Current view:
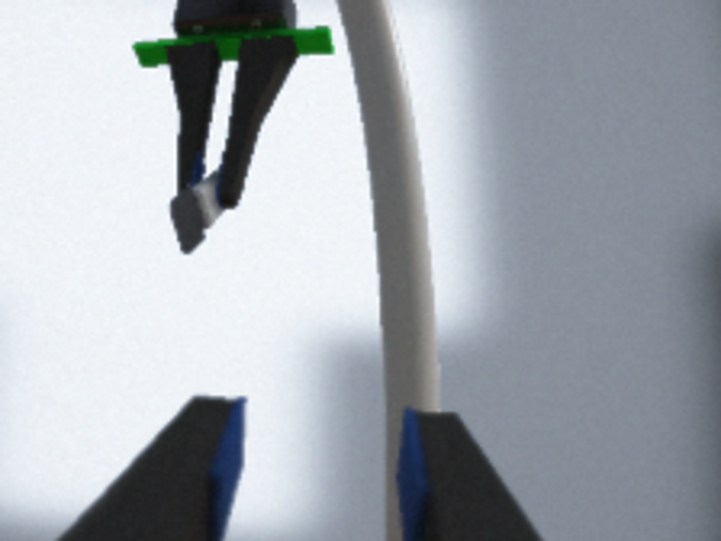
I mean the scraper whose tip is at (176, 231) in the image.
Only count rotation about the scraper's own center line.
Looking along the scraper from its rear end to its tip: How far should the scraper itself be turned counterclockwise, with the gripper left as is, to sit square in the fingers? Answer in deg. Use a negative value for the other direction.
+11
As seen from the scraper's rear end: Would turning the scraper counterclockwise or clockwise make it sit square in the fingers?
counterclockwise
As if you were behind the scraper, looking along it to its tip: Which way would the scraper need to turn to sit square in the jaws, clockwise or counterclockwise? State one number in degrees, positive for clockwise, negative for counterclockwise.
-11
